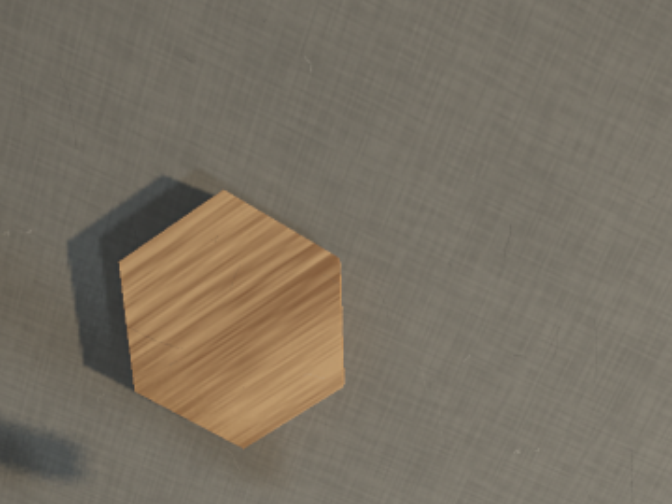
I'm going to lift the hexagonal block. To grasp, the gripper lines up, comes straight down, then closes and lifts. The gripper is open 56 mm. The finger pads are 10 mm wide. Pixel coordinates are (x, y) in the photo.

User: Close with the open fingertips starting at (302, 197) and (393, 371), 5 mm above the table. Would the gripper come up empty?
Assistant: Yes.
